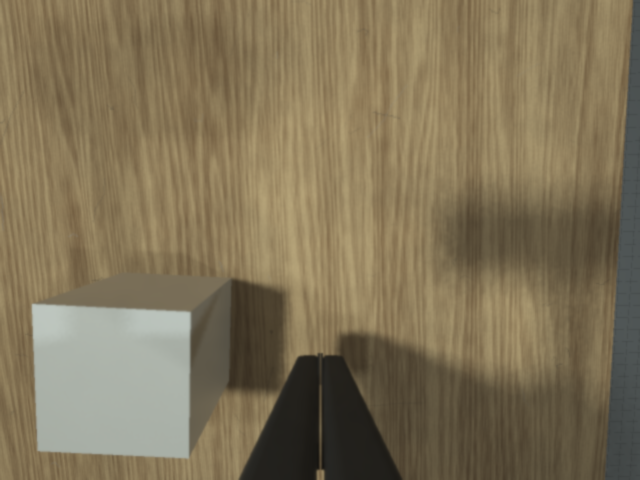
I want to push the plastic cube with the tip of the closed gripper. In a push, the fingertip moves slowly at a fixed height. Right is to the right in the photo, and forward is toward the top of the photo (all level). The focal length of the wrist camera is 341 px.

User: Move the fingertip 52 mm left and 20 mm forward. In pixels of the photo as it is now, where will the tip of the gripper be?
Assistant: (173, 311)

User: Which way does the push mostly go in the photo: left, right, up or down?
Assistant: left

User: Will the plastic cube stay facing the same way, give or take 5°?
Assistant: No
